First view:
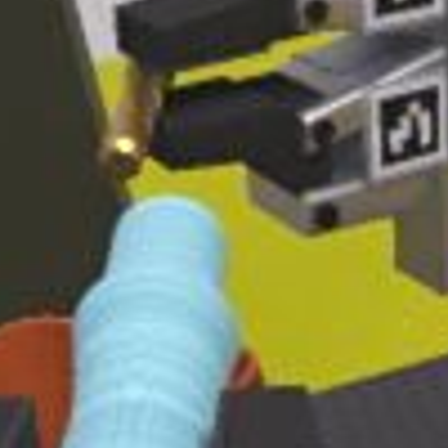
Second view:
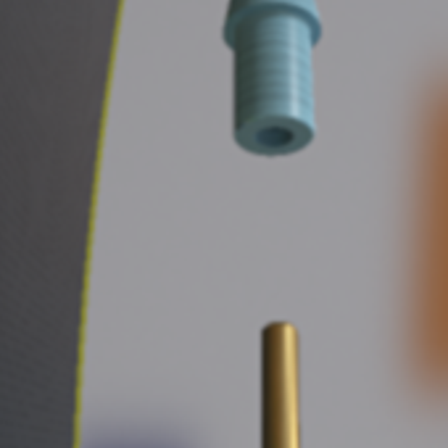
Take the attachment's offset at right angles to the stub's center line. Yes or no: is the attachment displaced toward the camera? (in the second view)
Yes
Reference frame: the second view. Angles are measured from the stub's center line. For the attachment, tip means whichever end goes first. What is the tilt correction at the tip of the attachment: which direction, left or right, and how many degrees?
Left, 2.7°
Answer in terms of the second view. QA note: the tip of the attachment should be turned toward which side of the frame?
Left
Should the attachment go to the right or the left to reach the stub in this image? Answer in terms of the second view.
The right
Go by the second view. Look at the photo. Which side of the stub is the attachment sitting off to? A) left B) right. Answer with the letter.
A
